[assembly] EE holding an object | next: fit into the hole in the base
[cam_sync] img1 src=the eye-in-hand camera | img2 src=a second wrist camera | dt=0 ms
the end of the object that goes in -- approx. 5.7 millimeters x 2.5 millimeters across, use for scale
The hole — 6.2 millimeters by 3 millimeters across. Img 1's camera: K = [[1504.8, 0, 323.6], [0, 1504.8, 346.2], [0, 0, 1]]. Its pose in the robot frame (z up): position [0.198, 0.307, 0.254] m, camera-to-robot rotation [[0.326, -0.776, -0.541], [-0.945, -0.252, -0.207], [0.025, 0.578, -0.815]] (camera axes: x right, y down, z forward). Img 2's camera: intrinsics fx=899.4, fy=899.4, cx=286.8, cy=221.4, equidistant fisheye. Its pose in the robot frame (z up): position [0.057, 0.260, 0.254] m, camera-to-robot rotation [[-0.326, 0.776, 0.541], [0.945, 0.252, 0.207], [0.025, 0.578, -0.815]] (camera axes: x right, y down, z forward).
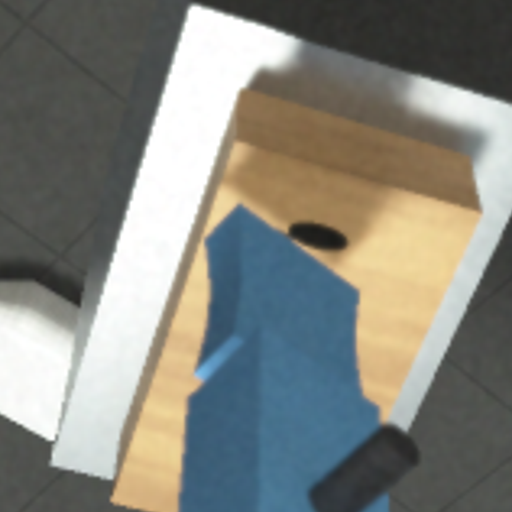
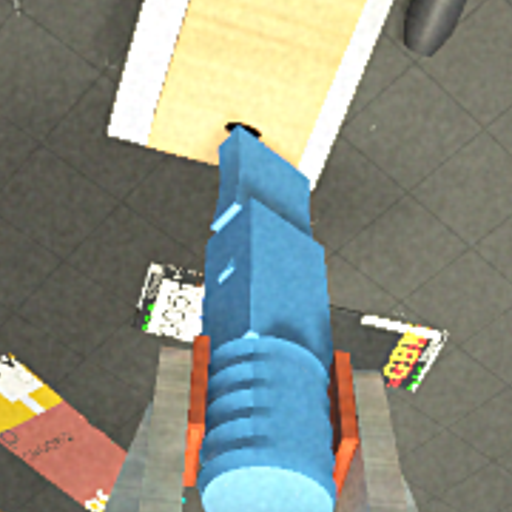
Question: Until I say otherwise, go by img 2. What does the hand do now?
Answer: Turn the object 22° anticlockwise, as seen from its back end. Shift the object 4 mm to the left and 1 mm nearer to the camera. Then guide it straight in.
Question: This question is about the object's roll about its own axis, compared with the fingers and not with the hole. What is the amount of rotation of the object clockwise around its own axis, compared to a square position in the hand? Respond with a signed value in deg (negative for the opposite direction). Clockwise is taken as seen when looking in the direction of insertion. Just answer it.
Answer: 31
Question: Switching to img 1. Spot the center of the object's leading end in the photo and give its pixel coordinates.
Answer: (283, 236)
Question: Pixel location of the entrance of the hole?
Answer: (318, 236)
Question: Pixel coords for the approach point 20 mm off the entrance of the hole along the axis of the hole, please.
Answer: (323, 355)
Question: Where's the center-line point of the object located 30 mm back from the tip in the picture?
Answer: (284, 430)
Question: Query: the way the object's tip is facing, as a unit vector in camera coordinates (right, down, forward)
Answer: [-0.02, -0.58, 0.82]
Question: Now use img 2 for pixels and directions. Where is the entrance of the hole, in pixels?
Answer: (243, 131)
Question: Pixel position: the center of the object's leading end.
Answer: (264, 146)
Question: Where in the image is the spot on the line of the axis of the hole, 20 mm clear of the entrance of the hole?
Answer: (240, 200)
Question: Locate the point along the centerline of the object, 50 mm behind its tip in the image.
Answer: (266, 366)
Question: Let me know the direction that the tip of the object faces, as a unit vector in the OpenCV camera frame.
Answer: [-0.02, -0.58, 0.82]
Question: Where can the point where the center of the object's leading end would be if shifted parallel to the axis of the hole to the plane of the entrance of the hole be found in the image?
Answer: (264, 138)
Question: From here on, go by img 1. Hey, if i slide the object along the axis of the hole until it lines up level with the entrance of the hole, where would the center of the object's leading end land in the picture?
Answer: (283, 224)
